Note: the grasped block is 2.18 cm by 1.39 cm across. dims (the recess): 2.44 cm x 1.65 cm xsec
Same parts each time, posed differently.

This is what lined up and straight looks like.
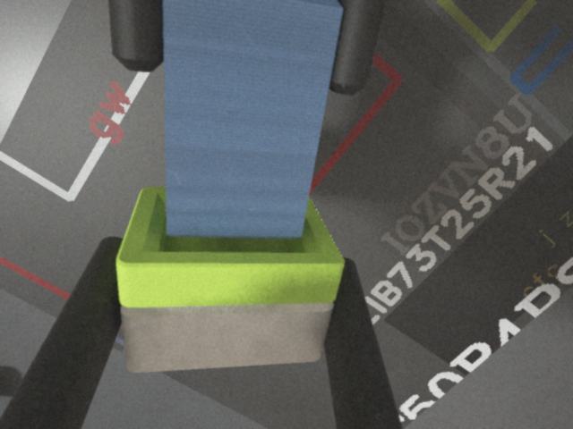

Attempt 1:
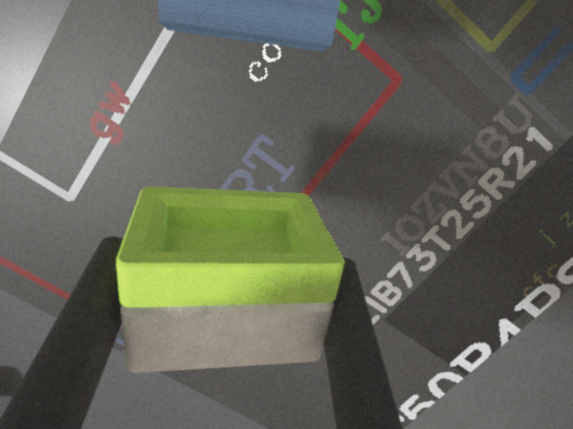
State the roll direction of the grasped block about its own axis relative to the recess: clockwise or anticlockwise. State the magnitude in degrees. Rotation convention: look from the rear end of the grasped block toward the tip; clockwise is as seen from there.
0.0 deg
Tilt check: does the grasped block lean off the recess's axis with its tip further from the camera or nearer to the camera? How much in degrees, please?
nearer, 0.3 deg
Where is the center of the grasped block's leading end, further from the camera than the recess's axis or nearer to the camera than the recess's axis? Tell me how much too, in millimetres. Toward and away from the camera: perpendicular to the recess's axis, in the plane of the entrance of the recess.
further, 0.1 mm
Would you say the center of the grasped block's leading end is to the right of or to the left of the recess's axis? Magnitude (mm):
left, 0.6 mm
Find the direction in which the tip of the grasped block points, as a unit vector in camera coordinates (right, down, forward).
[-0.14, 0.88, 0.46]

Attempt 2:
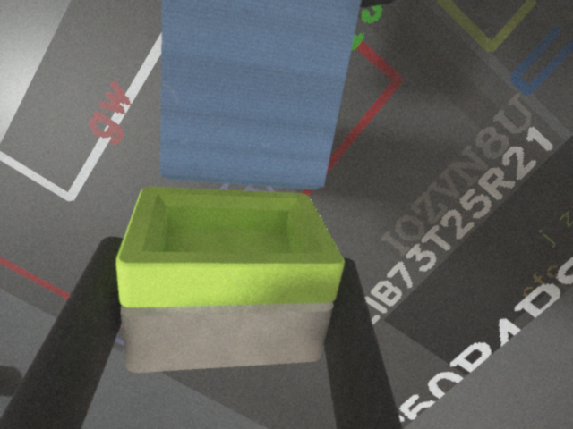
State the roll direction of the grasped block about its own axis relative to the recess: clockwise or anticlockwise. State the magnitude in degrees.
anticlockwise, 0.2 deg
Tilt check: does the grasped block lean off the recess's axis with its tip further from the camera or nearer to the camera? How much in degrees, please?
nearer, 3.7 deg
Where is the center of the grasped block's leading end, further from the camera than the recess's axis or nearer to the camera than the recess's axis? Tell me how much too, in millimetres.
nearer, 6.2 mm
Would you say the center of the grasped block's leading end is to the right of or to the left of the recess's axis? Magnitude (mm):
right, 0.5 mm
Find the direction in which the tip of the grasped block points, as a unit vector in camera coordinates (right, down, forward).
[-0.15, 0.90, 0.40]

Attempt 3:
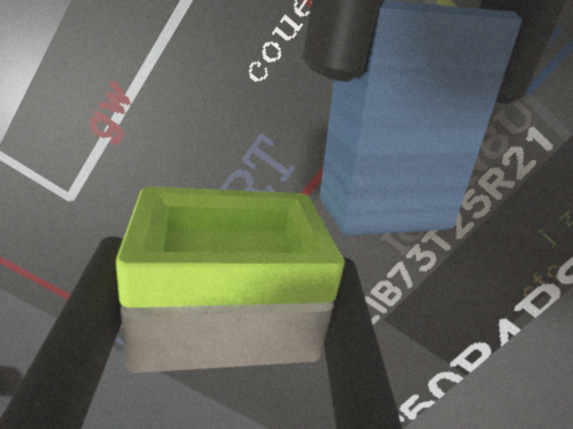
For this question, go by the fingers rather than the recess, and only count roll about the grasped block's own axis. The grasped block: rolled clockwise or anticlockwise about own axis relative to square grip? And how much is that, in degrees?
clockwise, 2.2 deg
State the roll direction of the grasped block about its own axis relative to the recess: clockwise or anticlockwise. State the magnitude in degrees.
anticlockwise, 1.8 deg
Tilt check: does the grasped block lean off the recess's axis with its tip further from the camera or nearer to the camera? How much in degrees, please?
further, 1.5 deg
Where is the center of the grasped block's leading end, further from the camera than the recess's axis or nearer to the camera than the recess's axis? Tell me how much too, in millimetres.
further, 9.6 mm
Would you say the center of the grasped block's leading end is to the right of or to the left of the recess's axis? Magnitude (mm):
right, 27.2 mm
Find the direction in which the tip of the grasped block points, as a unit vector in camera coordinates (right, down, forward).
[-0.07, 0.88, 0.48]

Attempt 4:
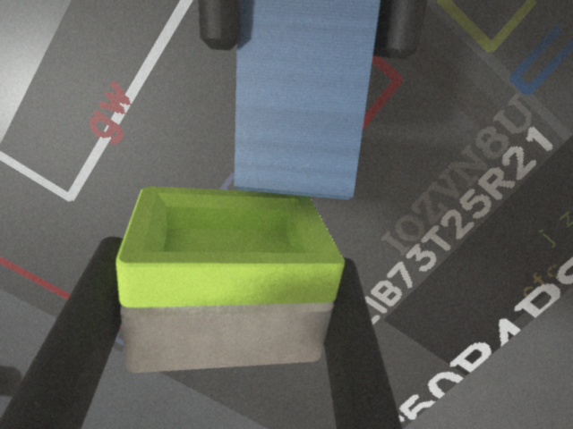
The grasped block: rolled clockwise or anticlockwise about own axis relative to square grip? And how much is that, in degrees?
clockwise, 16.4 deg
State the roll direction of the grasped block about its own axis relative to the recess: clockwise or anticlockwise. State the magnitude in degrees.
clockwise, 16.7 deg
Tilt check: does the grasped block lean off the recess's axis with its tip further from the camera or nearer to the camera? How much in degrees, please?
nearer, 7.6 deg
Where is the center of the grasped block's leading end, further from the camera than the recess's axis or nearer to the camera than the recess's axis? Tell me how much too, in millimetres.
further, 10.0 mm
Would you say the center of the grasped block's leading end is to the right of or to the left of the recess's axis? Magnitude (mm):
right, 10.8 mm
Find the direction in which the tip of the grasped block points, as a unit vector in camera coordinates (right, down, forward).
[-0.07, 0.94, 0.34]

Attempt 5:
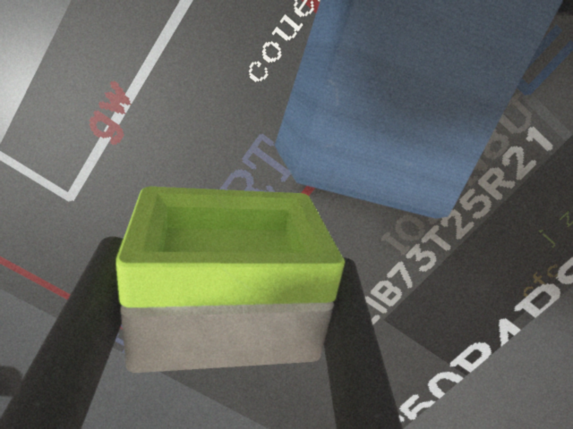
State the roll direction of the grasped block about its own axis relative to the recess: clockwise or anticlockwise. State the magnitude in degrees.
clockwise, 1.1 deg
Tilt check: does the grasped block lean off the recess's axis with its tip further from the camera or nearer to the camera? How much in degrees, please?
nearer, 6.5 deg
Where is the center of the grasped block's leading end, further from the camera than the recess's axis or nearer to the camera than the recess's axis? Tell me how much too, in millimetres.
nearer, 9.7 mm
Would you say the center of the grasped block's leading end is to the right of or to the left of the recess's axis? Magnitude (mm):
right, 17.8 mm
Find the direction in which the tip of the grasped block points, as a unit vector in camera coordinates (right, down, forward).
[-0.31, 0.88, 0.35]

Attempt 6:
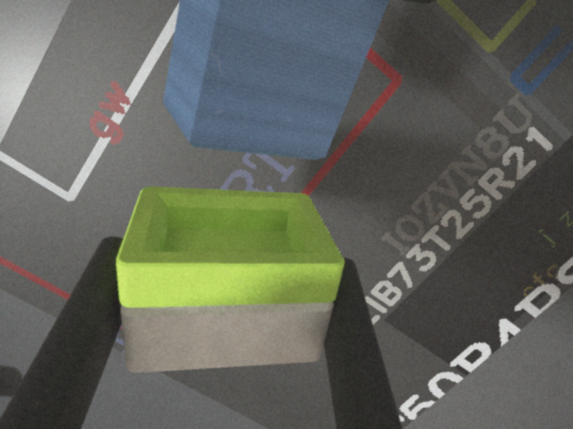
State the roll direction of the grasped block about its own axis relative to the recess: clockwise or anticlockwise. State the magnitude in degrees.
anticlockwise, 18.9 deg
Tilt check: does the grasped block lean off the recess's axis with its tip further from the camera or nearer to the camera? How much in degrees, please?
further, 2.7 deg
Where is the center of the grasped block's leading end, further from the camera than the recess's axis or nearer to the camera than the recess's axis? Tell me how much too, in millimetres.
nearer, 2.4 mm
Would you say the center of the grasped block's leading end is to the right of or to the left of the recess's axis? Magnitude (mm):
right, 0.6 mm
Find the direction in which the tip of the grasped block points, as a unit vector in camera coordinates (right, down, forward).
[-0.32, 0.82, 0.47]

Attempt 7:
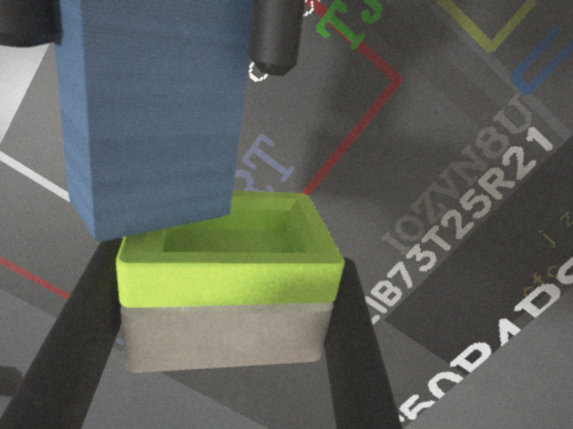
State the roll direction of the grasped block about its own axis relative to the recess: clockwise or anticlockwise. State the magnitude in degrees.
anticlockwise, 29.0 deg
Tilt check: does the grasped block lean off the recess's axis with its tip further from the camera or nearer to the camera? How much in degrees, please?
0.0 deg
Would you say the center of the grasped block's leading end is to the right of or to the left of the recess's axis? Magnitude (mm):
left, 13.8 mm
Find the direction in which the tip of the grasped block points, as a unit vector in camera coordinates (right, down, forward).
[-0.18, 0.87, 0.45]
